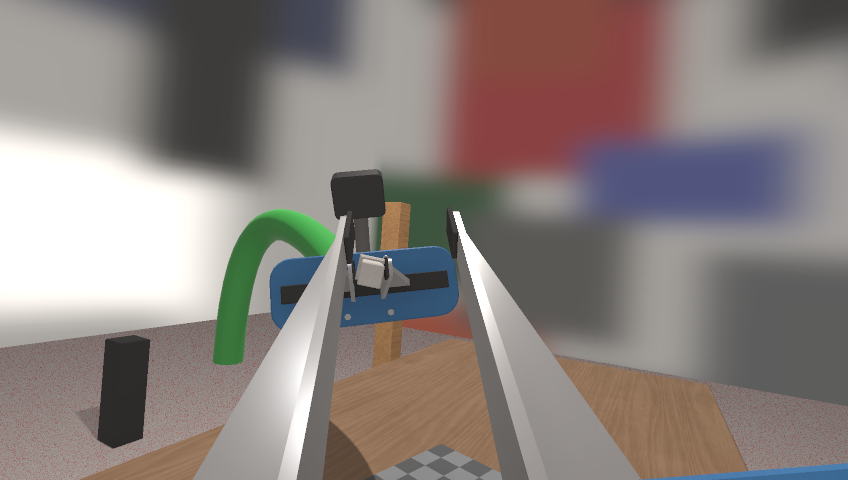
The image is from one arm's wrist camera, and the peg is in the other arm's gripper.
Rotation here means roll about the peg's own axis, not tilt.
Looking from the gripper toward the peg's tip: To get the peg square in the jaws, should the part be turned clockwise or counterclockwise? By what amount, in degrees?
clockwise, 17.1 degrees
